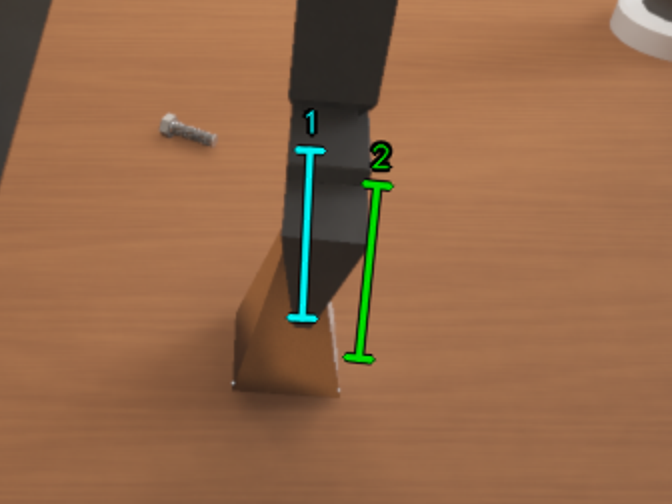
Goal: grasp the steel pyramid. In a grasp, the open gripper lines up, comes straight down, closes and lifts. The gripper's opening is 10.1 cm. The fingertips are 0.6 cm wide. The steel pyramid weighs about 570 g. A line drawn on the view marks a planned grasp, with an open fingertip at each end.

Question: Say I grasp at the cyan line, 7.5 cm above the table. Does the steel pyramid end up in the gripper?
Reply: Yes.
